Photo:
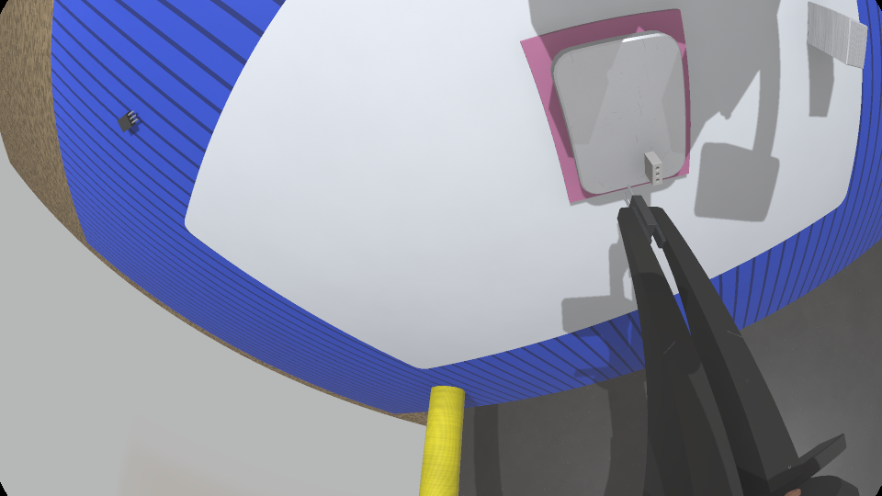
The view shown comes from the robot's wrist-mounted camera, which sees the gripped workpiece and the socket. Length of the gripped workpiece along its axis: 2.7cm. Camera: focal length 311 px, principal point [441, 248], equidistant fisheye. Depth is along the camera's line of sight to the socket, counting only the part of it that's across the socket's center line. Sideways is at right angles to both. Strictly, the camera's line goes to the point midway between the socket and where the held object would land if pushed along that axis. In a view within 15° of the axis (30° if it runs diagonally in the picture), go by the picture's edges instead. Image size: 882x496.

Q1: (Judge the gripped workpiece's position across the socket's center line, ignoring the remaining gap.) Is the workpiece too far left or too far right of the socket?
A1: left
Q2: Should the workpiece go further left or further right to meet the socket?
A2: right
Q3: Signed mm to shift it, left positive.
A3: -17 mm
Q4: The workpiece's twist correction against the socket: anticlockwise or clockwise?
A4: The twist correction is anticlockwise.
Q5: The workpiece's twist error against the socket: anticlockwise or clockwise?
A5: The twist error is clockwise.
